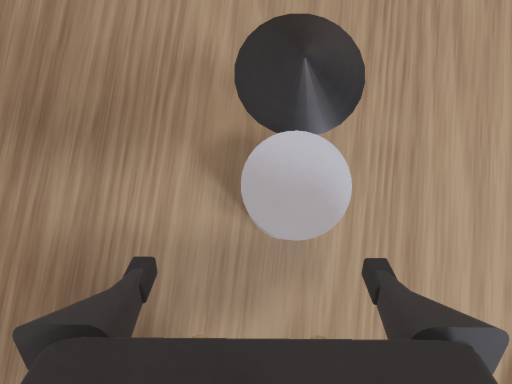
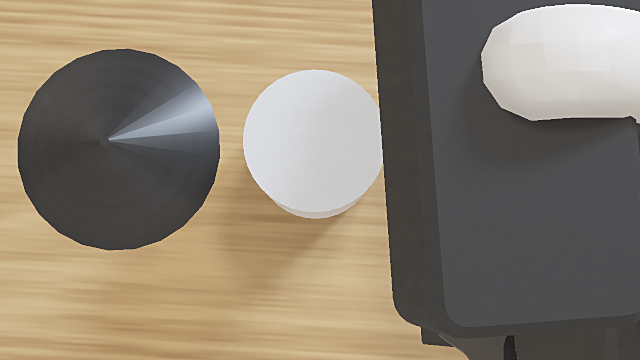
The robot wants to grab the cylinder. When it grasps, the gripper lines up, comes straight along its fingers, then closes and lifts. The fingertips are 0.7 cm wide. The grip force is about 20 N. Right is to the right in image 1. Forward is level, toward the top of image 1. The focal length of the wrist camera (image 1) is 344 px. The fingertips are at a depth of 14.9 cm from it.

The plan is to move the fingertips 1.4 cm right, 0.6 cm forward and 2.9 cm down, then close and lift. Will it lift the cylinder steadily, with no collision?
No
